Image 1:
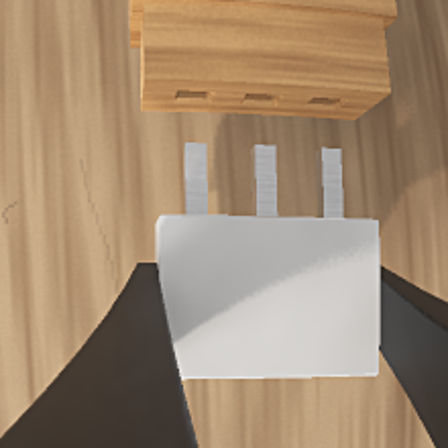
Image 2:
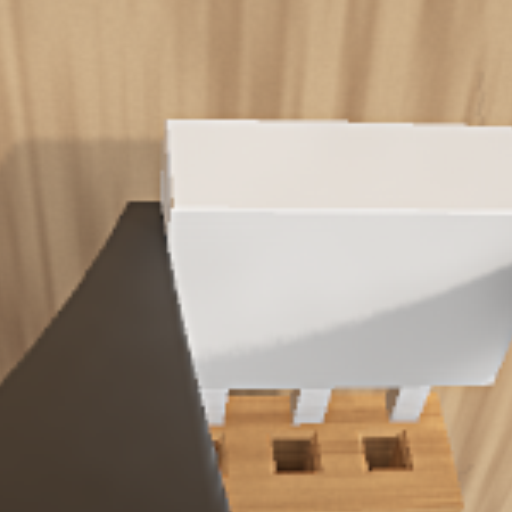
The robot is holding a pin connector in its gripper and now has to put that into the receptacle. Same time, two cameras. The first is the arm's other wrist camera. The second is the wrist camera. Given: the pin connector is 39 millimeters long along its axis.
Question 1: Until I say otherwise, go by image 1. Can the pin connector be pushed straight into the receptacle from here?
Yes. It's lined up and straight, so guide it straight in.
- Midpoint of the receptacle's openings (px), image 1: (261, 99)
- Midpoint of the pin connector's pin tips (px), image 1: (262, 147)
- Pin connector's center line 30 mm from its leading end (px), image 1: (265, 320)
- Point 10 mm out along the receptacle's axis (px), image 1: (263, 154)
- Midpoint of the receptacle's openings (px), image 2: (294, 452)
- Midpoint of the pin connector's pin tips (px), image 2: (305, 411)
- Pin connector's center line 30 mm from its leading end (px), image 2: (349, 232)
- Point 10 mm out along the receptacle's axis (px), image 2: (306, 405)
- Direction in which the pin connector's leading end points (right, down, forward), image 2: [0.00, 0.69, 0.72]
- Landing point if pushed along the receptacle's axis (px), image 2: (294, 452)
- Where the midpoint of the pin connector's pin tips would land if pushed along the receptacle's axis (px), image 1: (261, 99)
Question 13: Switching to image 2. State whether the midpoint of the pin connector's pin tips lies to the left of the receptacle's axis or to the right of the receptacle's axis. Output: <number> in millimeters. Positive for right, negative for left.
0.1
